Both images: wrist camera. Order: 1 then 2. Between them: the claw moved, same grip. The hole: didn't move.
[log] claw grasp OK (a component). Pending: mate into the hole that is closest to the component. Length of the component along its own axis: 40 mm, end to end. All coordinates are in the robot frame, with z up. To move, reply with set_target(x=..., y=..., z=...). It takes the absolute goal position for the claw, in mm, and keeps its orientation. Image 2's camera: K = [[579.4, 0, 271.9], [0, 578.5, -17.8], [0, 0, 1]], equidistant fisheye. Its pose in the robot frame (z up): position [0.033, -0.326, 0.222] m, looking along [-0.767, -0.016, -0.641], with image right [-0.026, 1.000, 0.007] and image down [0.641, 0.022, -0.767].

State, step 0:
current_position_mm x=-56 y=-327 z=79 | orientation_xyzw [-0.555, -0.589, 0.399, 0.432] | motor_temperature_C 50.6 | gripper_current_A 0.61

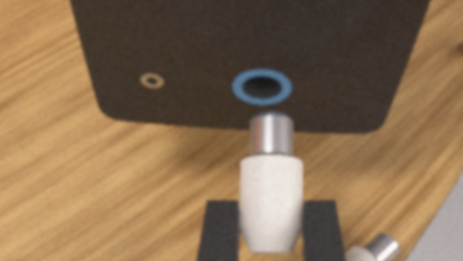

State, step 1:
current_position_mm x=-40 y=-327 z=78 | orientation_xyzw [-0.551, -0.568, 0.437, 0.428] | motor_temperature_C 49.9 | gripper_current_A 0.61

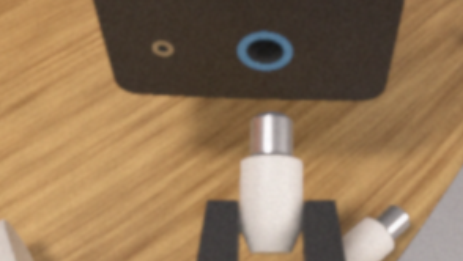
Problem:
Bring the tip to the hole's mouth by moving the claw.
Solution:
set_target(x=-69, y=-330, z=75)

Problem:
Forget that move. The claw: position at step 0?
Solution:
x=-56 y=-327 z=79
